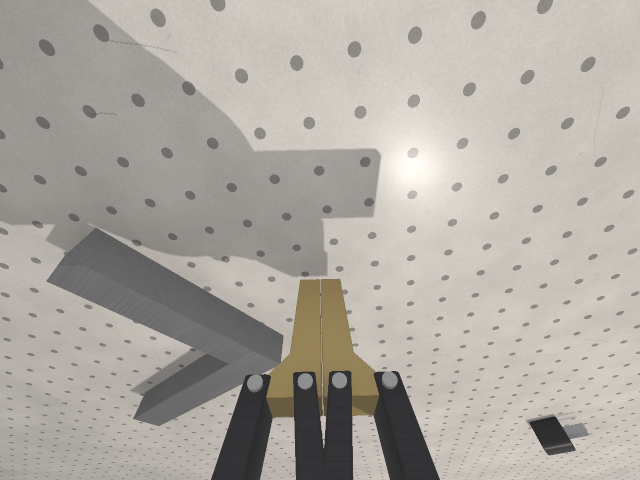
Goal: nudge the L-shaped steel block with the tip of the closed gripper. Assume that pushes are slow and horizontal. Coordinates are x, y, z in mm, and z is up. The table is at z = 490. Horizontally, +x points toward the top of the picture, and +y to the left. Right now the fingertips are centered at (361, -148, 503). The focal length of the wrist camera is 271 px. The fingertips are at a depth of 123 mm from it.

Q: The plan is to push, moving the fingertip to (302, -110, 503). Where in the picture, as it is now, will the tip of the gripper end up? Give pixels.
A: (254, 359)

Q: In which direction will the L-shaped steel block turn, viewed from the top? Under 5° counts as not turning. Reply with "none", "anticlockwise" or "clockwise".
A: clockwise
